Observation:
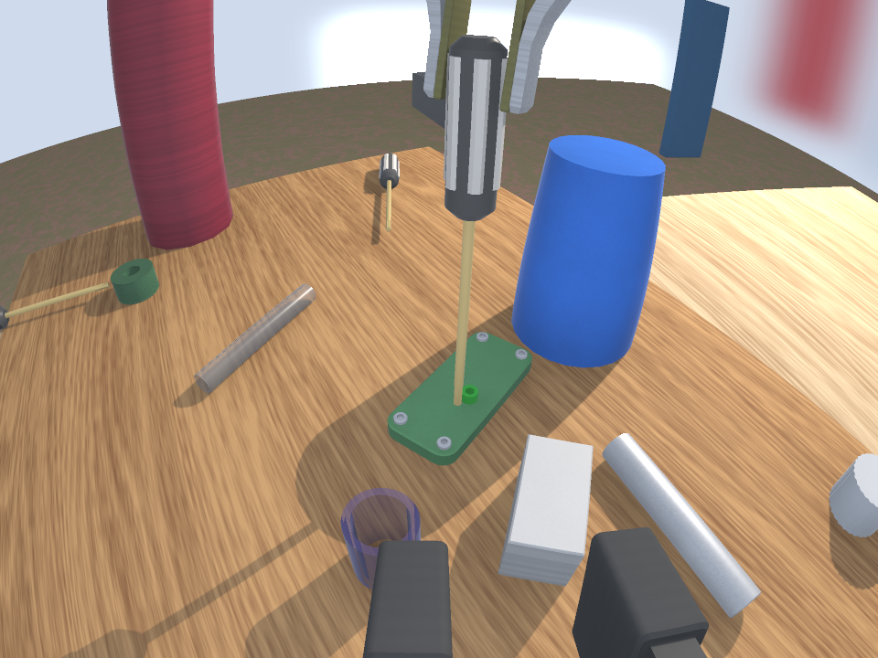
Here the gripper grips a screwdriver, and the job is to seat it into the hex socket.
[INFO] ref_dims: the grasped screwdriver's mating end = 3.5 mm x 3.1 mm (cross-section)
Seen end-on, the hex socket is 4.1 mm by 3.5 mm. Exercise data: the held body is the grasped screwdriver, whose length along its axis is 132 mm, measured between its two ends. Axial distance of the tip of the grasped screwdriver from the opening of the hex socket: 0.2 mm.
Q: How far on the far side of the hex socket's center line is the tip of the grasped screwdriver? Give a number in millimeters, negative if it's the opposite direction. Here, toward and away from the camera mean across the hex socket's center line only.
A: -7.2
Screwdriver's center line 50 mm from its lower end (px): [464, 298]
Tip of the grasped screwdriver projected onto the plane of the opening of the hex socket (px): [457, 403]
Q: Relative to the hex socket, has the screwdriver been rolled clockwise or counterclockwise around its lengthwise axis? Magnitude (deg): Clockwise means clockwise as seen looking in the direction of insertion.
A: Hard to tell from this view: probably between 22 deg clockwise and 15 deg counterclockwise. I'd look again from closer, or from another side.
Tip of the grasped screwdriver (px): [457, 403]
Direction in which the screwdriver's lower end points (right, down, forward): [-0.02, 0.78, 0.63]
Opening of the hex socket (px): [469, 391]
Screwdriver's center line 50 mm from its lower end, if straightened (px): [464, 298]
